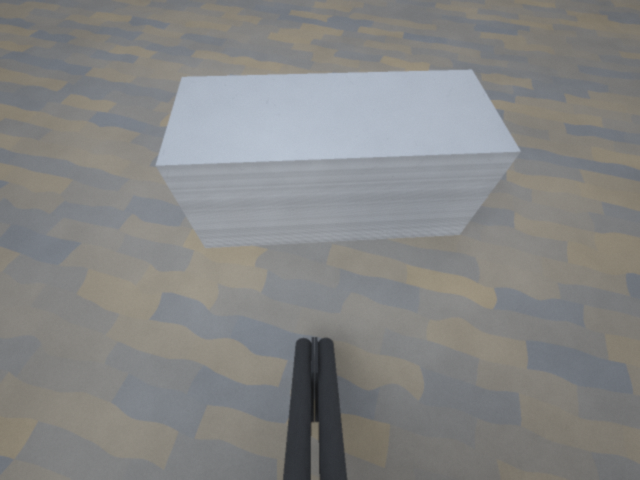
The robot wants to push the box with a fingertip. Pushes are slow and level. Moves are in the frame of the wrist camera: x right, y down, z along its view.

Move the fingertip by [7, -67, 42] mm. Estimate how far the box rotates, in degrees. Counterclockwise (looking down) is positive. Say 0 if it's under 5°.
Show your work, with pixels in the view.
The push goes from [314, 360] to [329, 199].
In the view, it goes mostly up.
The center of mass is at [332, 162]. Projected to the push's height, it's at [331, 188].
The push's line passes through the center of mass.
Pushing up, through the center of mass, slides it with almost no turn.
Answer: 0

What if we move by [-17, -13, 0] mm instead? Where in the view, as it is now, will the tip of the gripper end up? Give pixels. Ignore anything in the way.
[270, 325]

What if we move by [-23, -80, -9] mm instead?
[249, 144]

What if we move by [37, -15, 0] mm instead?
[410, 321]
